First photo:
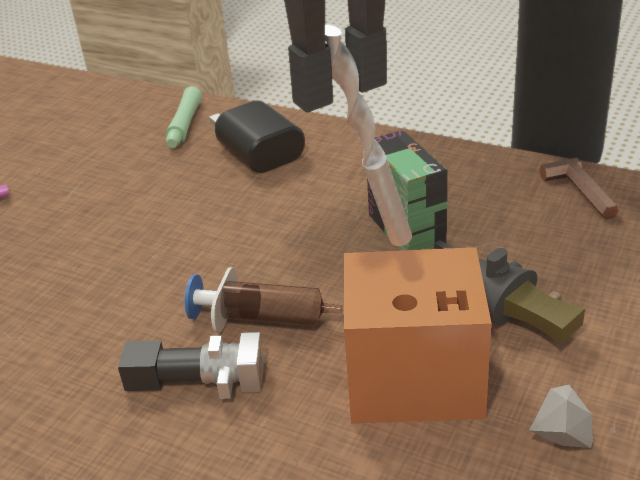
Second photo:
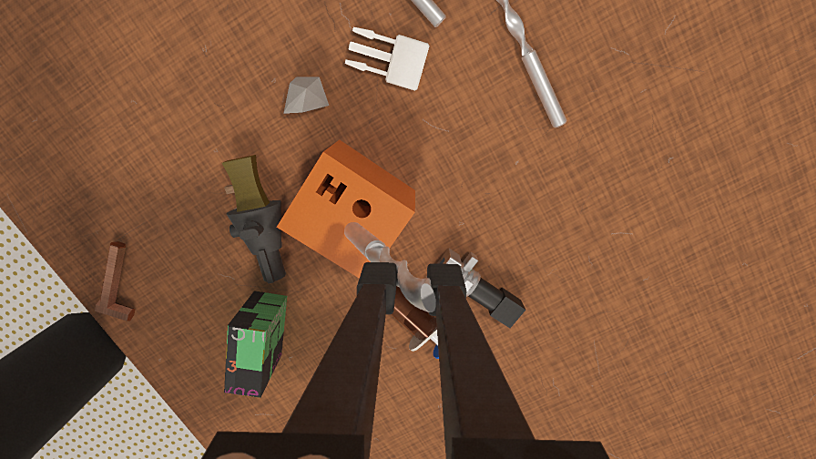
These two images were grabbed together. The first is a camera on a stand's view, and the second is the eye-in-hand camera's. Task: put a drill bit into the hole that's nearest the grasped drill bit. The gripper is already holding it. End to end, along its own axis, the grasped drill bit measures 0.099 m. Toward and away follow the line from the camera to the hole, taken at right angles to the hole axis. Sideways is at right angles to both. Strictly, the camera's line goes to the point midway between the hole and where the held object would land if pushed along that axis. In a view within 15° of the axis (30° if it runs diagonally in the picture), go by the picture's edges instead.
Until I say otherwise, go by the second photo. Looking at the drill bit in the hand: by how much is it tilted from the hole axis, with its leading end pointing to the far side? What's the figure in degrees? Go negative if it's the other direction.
13.8

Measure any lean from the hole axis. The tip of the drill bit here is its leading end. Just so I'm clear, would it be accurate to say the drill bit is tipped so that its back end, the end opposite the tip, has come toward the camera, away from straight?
Yes

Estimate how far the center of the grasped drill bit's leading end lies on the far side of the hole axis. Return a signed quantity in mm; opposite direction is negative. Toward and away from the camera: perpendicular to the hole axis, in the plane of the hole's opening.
2.8

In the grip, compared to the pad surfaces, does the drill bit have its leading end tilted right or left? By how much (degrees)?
Left, 18.4°
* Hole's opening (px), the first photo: (404, 302)
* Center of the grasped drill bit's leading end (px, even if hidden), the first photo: (401, 238)
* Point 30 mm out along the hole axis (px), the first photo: (403, 239)
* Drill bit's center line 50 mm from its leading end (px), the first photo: (369, 146)
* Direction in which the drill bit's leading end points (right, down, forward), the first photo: [0.27, 0.58, 0.76]
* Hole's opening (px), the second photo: (361, 208)
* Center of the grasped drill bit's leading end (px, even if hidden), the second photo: (352, 230)
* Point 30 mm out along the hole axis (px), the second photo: (354, 226)
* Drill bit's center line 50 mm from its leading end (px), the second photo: (380, 255)
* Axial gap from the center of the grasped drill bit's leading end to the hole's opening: 28.5 mm
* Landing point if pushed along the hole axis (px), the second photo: (360, 213)
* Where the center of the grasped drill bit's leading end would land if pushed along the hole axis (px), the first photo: (402, 298)
